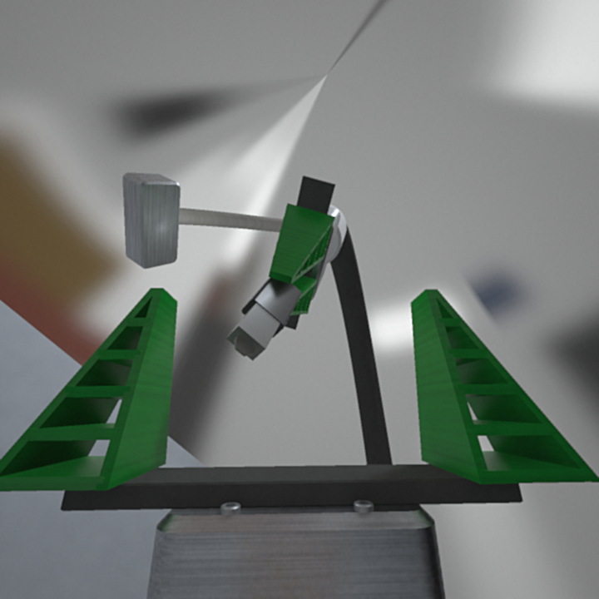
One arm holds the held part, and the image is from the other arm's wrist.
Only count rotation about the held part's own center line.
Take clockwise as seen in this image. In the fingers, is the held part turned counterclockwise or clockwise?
Clockwise

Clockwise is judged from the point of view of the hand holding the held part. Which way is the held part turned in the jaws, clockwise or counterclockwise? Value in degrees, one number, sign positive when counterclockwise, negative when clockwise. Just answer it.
28

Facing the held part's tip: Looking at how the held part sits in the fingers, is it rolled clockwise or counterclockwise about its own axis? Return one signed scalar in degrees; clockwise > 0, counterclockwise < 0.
28
